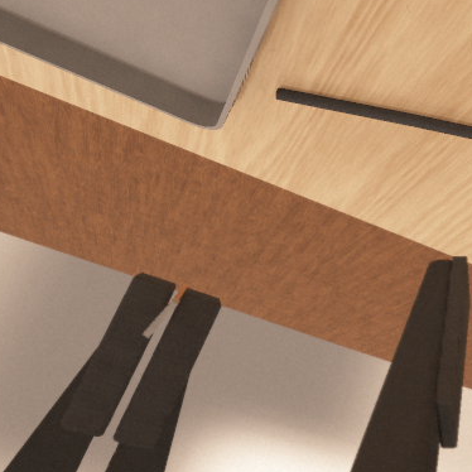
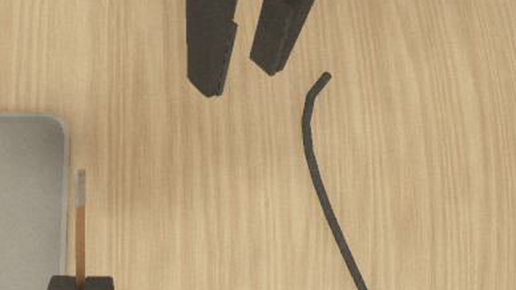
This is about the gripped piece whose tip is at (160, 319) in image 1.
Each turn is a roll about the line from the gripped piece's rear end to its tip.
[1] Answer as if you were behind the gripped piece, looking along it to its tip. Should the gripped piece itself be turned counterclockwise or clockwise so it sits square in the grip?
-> clockwise
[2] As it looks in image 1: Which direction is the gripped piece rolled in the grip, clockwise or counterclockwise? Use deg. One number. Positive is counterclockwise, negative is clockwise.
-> -15.8
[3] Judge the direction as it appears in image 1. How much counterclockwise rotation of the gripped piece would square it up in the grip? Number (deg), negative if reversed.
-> 15.8
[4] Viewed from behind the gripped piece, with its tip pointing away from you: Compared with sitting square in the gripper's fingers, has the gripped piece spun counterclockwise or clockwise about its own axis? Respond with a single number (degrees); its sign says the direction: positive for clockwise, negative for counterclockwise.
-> -15.8
